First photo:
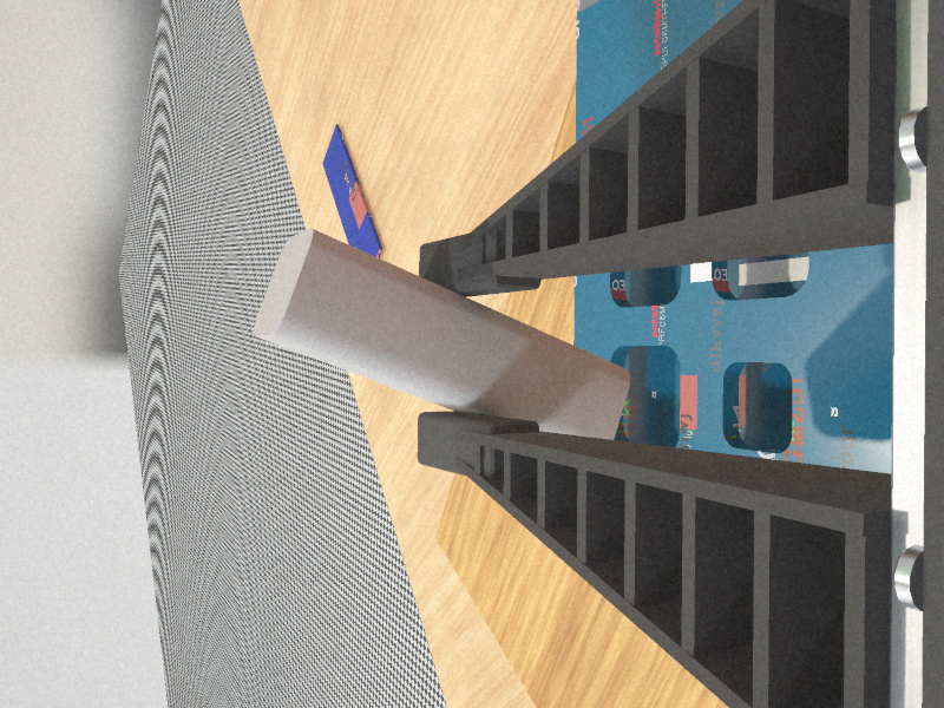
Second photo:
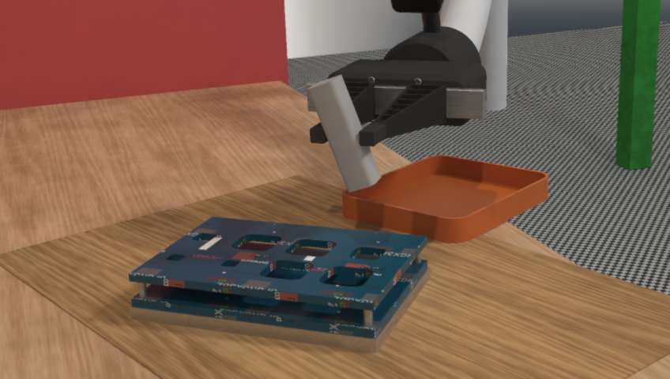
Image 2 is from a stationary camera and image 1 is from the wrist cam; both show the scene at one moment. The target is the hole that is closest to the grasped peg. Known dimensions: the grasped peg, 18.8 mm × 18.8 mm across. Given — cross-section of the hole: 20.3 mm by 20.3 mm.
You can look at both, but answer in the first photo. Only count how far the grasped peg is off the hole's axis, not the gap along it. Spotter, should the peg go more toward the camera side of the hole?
Yes

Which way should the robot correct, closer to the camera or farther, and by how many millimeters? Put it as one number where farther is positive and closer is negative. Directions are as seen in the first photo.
-1 mm

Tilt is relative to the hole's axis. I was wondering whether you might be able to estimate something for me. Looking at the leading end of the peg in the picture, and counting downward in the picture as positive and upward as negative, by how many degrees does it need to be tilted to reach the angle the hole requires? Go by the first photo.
-19.8°

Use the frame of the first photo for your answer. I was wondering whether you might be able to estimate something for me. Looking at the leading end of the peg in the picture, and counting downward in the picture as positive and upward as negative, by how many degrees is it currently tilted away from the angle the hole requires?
+19.8°

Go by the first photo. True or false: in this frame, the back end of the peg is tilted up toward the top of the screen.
True
